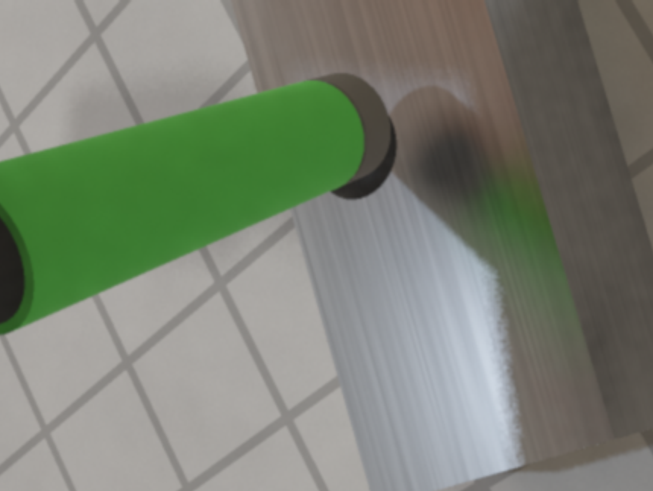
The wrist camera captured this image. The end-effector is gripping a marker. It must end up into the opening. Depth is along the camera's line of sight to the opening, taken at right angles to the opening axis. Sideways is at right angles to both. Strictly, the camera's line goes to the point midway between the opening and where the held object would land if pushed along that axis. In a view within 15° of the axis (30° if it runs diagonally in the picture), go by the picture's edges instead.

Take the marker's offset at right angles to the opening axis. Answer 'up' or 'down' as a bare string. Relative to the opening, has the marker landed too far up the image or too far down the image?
up

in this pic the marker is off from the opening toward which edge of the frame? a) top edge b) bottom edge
a

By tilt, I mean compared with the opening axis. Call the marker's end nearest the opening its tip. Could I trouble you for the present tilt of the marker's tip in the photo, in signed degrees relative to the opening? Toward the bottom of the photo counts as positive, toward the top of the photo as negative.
-17°

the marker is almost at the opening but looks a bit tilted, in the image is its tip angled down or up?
its tip is angled up.

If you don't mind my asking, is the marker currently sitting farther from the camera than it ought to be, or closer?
closer

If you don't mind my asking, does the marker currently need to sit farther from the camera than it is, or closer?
farther

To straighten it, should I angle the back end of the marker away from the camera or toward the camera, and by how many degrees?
Away from the camera, 8 degrees
